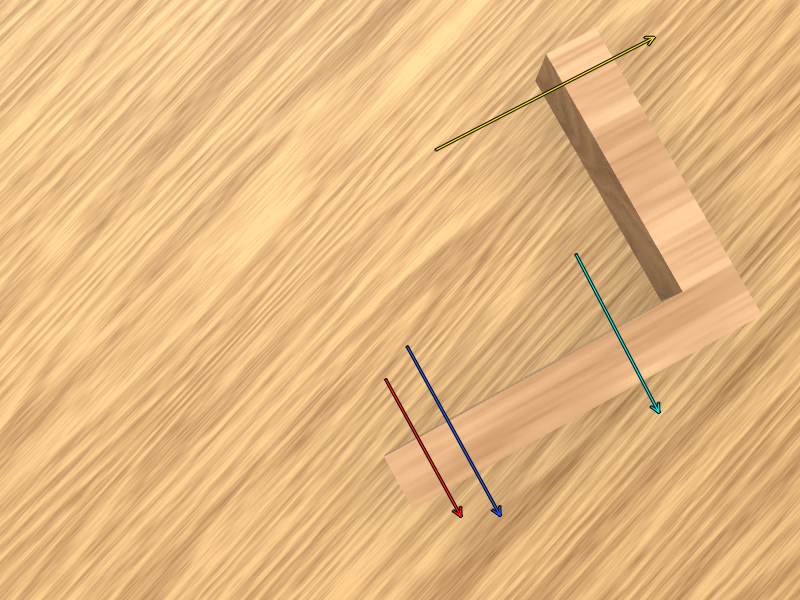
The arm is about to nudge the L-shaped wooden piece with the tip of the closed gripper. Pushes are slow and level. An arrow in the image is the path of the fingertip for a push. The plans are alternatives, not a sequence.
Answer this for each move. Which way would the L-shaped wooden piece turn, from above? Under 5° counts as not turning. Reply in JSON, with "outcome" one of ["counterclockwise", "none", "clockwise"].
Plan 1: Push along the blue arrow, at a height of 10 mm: {"outcome": "counterclockwise"}
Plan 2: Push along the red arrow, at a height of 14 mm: {"outcome": "counterclockwise"}
